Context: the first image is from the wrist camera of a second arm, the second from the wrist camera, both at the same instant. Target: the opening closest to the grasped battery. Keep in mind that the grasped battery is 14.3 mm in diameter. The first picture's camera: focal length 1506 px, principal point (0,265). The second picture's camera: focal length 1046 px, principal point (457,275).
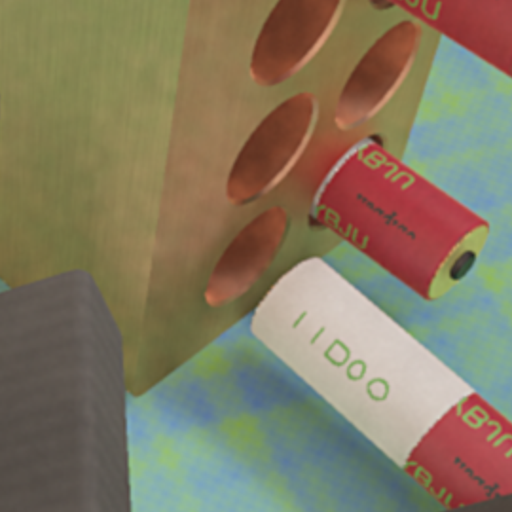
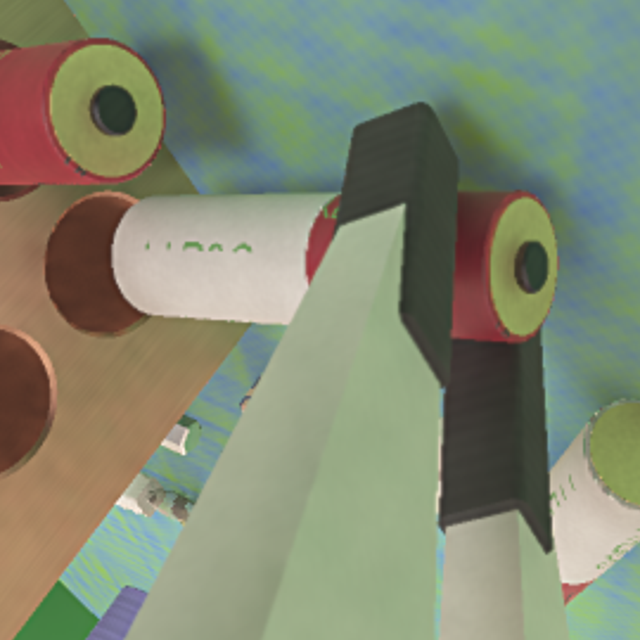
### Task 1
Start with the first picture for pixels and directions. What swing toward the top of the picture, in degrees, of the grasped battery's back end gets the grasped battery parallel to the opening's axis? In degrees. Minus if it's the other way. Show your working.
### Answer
Tip at (284,295)
30 mm back along its center line: (445,436)
If it were straight, that would be at (452,426)
The difference has a component of 11.9 px toward the bottom of the picture
At about 7.46 px/mm, that's 11.9 / 7.46 = 1.6 mm
Its back end leans asin(1.6 / 30) = 3° that way, so its tip points toward the top of the picture
=> 3
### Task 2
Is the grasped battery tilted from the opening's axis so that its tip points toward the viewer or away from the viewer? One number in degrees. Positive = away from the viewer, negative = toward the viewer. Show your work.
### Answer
Tip at (284,295)
30 mm back along its center line: (445,436)
If it were straight, that would be at (452,426)
The difference has a component of 0.9 px away from the viewer
At about 1.53 px/mm, that's 0.9 / 1.53 = 0.6 mm
Its back end leans asin(0.6 / 30) = 1° that way, so its tip points toward the viewer
=> -1
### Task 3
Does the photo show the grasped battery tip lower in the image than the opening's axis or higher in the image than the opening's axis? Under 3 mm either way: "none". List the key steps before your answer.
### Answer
Tip at (284,295), opening at (249,256)
Gap along the axis ≈ 7.3 mm
Pushed straight in, it lands at (247,265)
Its miss has a component of 8.3 px toward the bottom of the picture
Scale that way ≈ 6.9 px/mm
Offset = 8.3 / 6.9 = 1.2 mm
=> none
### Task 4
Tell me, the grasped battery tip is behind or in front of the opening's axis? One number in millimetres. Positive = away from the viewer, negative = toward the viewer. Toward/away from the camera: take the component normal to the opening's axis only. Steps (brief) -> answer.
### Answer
The first picture: tip at (284,295), opening at (249,256)
The second picture: tip at (158,255), opening at (110,264)
Let g be the gap along the axis, d the offset away from the first picture's camera, and s the offset downward in the first picture
s ≈ 1.2 mm
In the first picture it looks 7.4 mm out along the axis: 0.93 g + 0.36 d = 7.4
In the second picture it looks -1.5 mm across the axis (down is positive): -0.99 d + 0.12 s = -1.5
Solving: g = 7.3 mm, d = 1.7 mm
=> 1.7
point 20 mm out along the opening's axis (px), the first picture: (356,339)
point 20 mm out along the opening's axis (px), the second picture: (221,271)
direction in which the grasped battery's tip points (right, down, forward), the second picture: [-0.84, -0.03, 0.54]
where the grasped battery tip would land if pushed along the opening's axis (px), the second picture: (120,253)
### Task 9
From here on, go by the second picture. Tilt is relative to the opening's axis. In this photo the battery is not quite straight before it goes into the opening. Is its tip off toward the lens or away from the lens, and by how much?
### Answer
Toward the lens, 3°
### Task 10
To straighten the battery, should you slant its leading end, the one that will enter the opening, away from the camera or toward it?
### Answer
away
